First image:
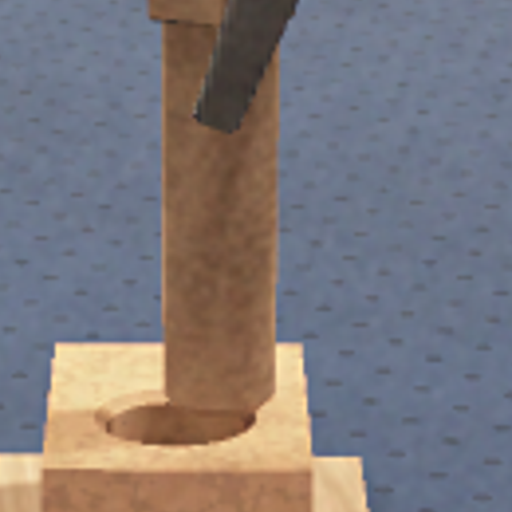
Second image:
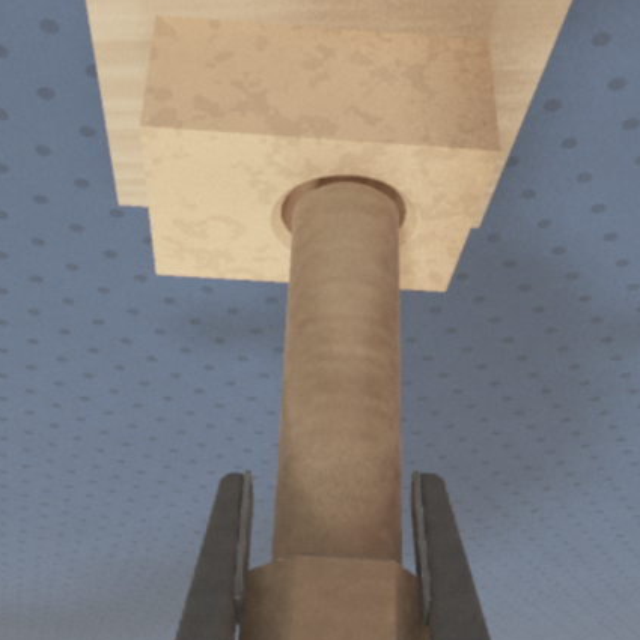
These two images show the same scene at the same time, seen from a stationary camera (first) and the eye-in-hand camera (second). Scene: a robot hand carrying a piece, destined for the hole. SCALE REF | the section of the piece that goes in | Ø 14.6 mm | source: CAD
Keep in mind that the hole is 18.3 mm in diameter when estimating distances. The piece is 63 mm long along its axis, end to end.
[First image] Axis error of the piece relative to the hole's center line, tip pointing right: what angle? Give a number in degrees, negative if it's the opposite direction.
0
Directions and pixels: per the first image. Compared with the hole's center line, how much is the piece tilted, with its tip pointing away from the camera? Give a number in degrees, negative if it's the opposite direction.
-1
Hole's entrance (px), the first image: (175, 416)
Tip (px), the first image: (218, 403)
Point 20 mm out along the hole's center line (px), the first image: (176, 270)
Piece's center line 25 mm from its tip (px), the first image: (219, 217)
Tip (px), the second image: (346, 207)
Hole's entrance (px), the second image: (343, 222)
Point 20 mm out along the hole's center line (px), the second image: (343, 342)
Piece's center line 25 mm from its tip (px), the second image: (341, 367)
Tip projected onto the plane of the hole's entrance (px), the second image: (346, 197)
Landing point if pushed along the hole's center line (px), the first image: (218, 416)
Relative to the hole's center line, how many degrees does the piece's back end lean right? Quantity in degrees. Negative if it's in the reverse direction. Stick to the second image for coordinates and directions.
-1
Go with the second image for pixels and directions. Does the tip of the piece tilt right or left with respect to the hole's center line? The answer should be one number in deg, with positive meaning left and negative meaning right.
-1
